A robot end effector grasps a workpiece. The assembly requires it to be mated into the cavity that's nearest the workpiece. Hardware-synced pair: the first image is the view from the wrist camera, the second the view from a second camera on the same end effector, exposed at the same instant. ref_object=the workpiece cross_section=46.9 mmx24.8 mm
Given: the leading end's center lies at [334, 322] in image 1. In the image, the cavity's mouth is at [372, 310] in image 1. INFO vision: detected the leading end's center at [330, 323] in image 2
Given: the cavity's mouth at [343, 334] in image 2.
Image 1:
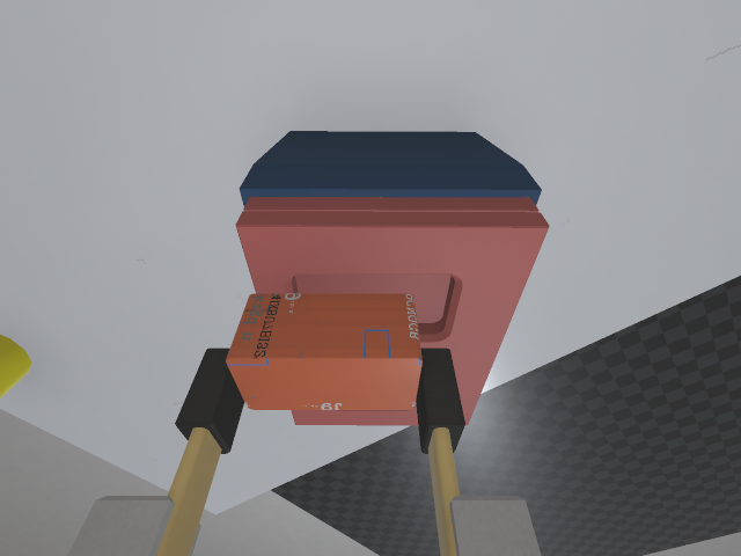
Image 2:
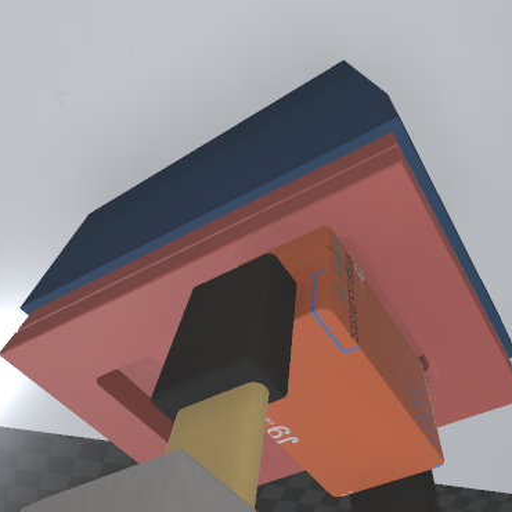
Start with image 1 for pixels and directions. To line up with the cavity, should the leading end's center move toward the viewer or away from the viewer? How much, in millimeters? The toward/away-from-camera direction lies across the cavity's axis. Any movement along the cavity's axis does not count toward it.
2.3 mm away

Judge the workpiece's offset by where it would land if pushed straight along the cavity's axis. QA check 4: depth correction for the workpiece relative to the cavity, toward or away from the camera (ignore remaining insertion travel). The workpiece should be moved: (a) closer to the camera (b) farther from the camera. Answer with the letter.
b

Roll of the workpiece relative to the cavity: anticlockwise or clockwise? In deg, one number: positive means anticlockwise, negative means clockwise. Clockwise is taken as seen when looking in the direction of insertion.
0

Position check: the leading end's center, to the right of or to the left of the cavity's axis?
left
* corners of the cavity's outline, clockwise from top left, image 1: [288, 278], [458, 278], [444, 338], [300, 338]
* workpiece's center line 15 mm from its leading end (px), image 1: [329, 364]
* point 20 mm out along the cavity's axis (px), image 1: [373, 363]
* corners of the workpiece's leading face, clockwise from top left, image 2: [222, 272], [328, 222], [425, 367], [333, 401]
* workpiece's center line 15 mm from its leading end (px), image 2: [331, 383]
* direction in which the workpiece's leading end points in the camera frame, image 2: [0.00, -0.46, 0.89]
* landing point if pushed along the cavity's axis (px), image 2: [330, 298]
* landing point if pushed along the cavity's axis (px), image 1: [336, 304]
